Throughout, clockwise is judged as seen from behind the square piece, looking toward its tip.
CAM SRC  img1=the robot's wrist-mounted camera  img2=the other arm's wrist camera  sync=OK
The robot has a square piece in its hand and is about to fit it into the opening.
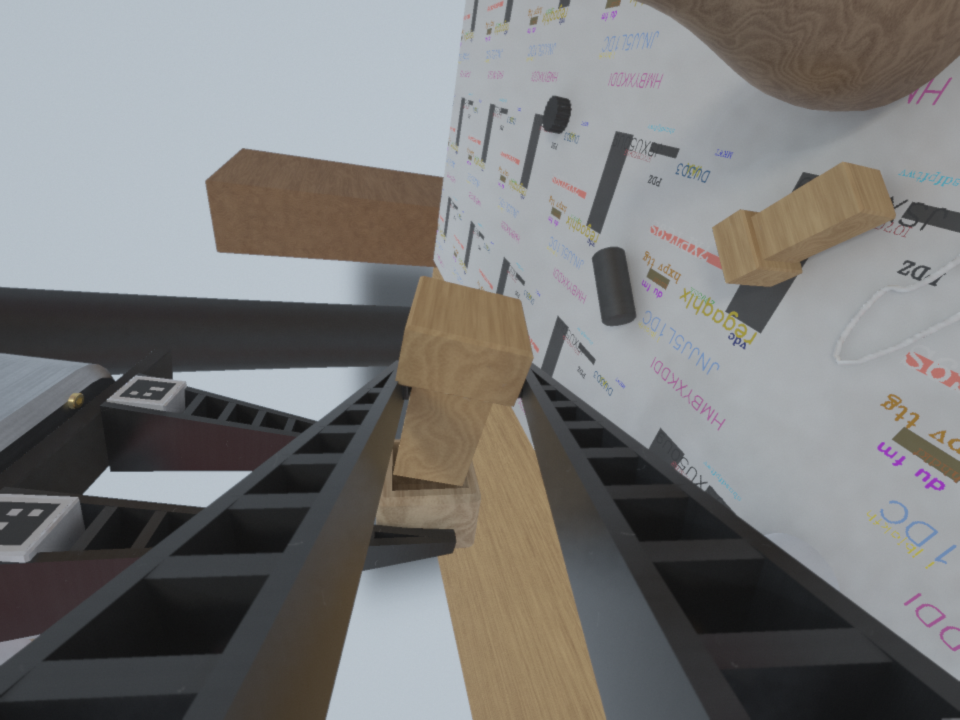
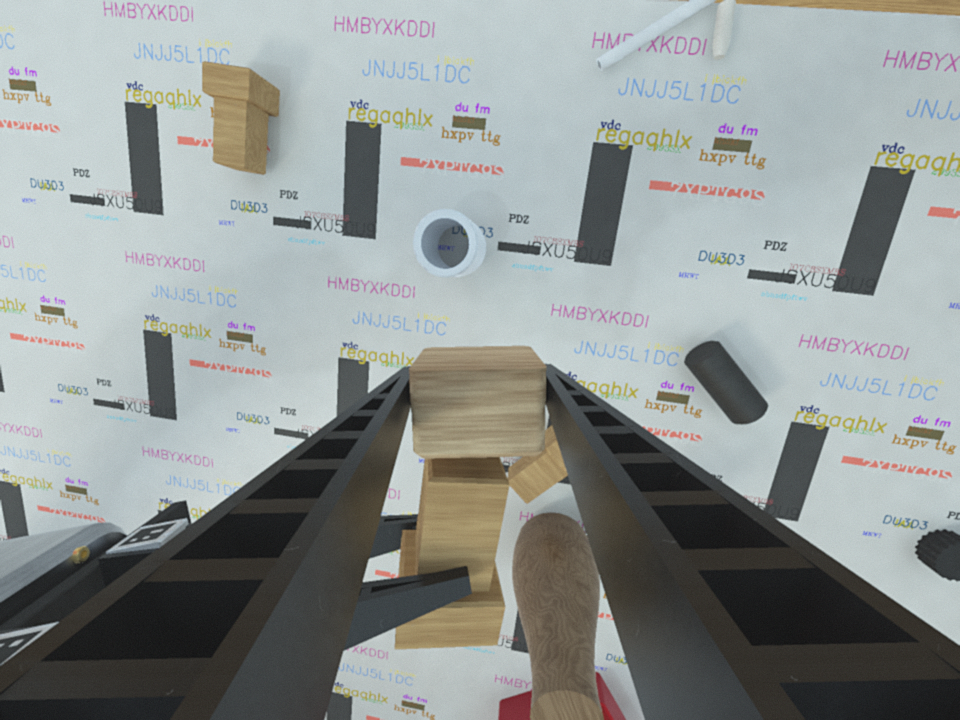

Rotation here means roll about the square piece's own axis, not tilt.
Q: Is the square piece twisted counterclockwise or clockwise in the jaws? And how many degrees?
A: 2° clockwise
